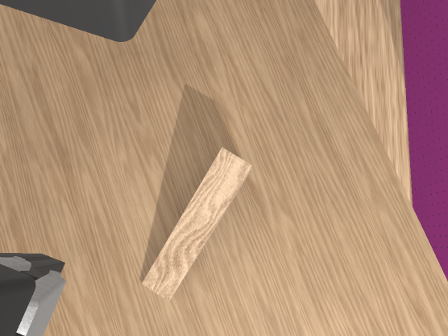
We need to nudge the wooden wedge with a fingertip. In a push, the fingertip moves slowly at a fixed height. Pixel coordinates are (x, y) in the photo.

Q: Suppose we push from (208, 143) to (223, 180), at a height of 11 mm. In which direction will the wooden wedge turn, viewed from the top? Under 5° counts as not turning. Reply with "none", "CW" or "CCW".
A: CW
